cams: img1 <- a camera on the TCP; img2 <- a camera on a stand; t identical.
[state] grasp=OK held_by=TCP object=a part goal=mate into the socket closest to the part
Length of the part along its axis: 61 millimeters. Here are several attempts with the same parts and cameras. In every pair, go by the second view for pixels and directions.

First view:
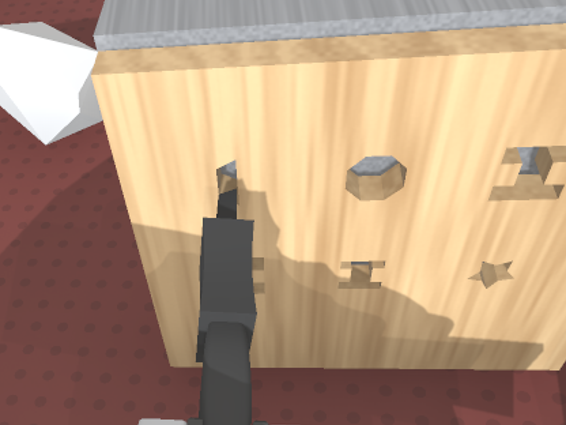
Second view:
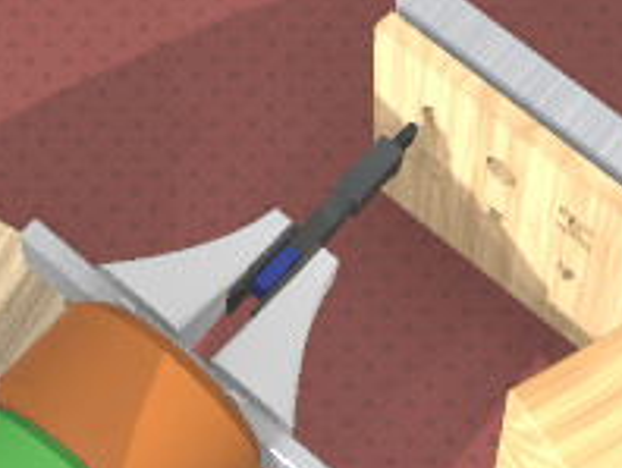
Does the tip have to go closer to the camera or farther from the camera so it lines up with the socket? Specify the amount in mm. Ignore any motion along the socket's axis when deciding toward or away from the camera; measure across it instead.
0.0 mm
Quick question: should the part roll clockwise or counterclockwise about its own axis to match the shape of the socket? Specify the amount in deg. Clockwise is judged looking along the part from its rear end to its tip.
8.9° counterclockwise
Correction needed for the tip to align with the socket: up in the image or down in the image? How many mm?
0.0 mm
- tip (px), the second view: [412, 129]
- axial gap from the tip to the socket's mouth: 6.0 mm

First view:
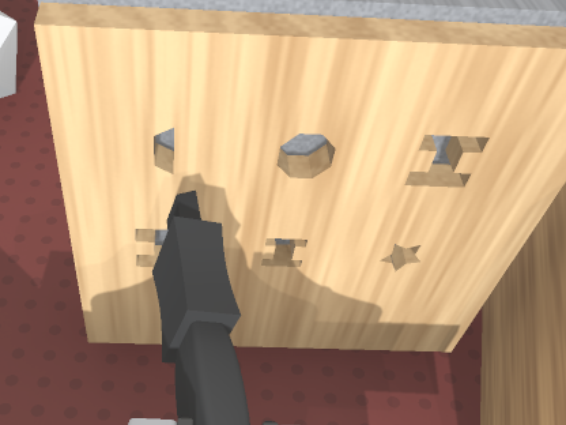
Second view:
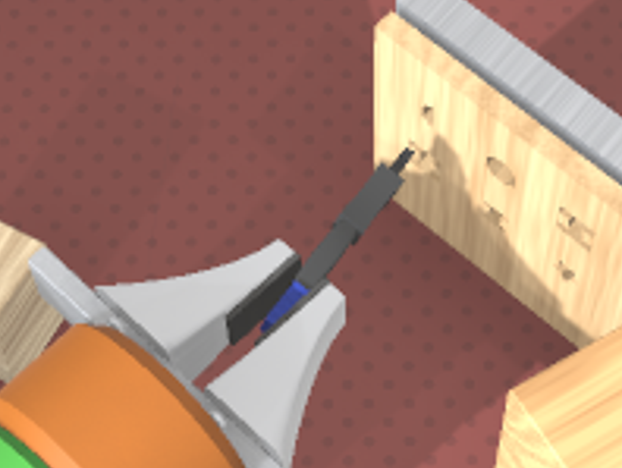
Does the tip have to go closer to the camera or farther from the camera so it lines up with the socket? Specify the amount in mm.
1.4 mm closer
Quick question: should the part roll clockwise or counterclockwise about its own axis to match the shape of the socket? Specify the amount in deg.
15.5° counterclockwise
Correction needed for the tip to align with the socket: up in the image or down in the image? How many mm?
3.7 mm up
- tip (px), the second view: [407, 154]
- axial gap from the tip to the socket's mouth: 11.3 mm

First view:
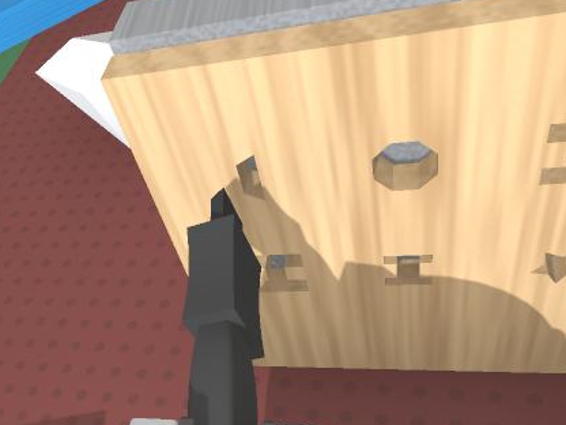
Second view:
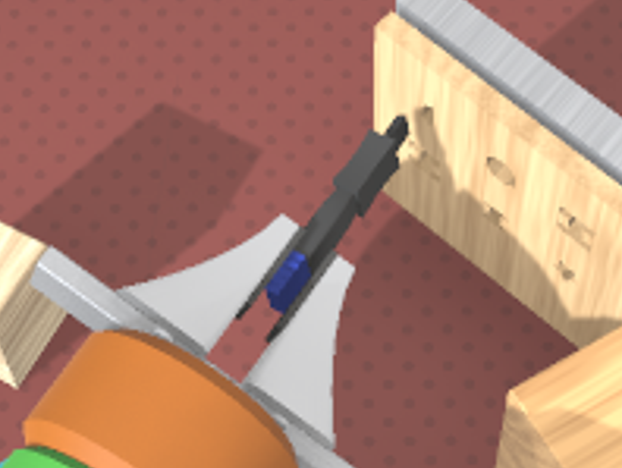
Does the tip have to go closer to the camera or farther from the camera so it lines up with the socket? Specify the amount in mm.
2.2 mm closer
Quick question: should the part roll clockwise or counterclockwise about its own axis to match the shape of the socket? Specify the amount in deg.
7.3° clockwise
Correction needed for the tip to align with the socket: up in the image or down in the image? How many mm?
3.0 mm down
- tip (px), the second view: [403, 122]
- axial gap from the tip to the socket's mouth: 5.4 mm

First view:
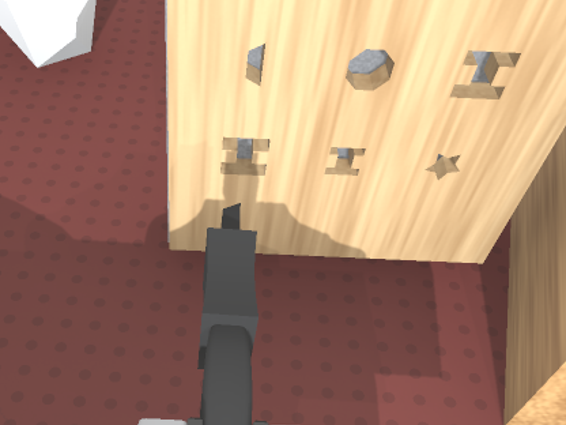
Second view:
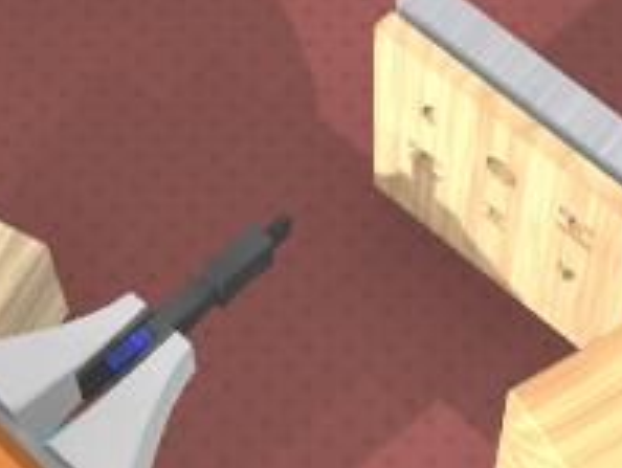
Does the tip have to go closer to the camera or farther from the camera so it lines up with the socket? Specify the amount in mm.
2.1 mm closer
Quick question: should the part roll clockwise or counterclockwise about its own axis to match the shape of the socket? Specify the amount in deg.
0.8° counterclockwise
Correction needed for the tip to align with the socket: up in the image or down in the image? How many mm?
5.0 mm down
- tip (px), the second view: [287, 222]
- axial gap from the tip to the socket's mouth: 47.8 mm

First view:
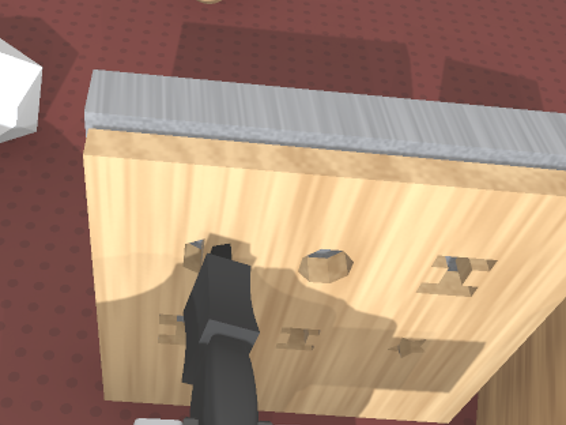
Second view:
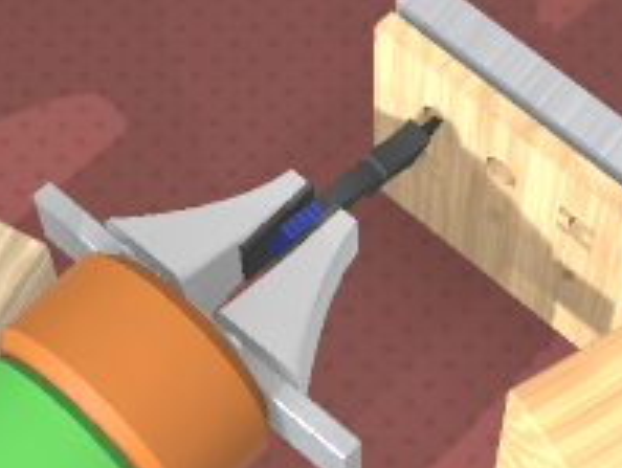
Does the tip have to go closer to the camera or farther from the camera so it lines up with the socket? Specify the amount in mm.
3.0 mm farther
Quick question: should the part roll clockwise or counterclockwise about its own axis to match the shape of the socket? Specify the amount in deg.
13.9° counterclockwise
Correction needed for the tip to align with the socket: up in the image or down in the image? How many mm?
3.0 mm up
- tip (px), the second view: [433, 125]
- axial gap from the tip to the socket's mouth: 2.3 mm
